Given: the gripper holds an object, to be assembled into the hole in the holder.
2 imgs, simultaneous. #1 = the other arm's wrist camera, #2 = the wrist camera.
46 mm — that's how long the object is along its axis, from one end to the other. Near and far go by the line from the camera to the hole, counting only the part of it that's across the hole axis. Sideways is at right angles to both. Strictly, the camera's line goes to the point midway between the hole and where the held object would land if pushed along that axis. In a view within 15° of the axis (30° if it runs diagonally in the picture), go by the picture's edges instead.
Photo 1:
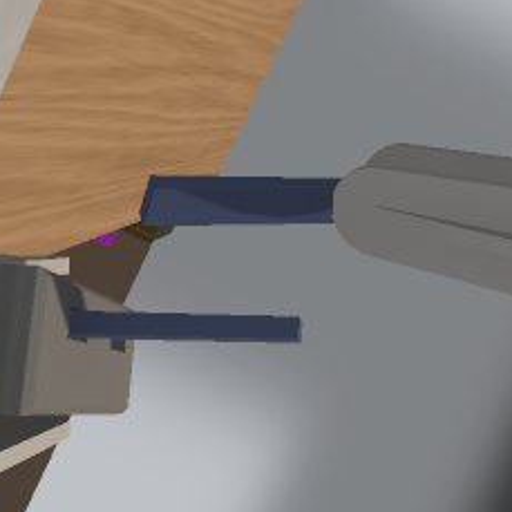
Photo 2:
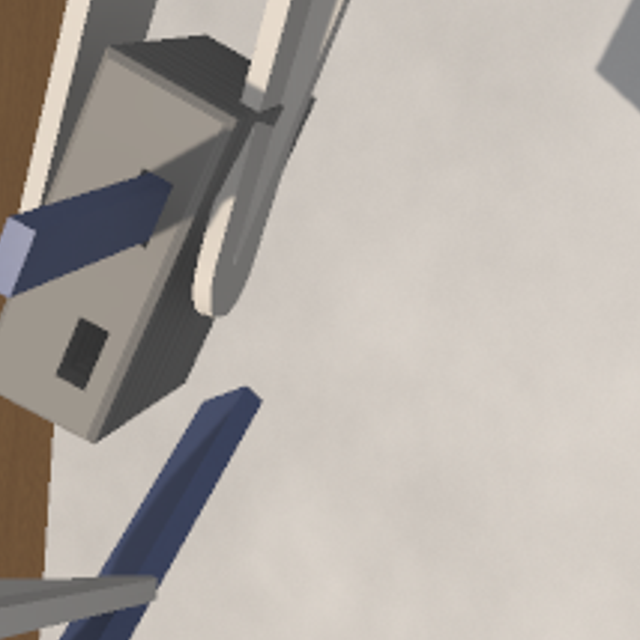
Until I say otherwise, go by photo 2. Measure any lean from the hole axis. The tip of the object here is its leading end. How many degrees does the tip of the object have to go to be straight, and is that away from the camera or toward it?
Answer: 21°, away from the camera

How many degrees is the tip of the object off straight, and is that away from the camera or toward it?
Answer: 21°, toward the camera

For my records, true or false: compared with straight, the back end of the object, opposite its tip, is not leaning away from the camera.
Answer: False

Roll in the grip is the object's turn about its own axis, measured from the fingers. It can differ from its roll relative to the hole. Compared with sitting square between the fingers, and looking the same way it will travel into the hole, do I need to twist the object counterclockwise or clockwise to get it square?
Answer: clockwise

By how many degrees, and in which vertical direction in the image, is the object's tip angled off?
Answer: 20° up

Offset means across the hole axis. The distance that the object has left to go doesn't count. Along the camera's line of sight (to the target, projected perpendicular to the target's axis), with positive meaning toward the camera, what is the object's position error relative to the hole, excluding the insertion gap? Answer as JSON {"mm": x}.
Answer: {"mm": 16}

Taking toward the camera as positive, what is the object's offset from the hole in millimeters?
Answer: 16 mm

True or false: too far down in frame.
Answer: True

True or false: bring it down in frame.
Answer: False

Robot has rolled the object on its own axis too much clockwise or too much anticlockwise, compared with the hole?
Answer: clockwise

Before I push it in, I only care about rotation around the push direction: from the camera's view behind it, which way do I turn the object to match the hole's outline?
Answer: Counterclockwise

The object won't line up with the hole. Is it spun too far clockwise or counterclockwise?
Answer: It's spun 32° too far clockwise.
